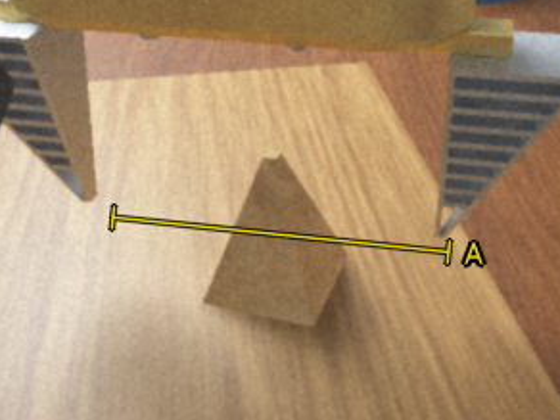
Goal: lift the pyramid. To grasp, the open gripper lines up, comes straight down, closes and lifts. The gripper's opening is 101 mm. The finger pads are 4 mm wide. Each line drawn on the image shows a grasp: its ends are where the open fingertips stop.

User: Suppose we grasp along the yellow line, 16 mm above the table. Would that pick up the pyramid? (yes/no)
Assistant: yes
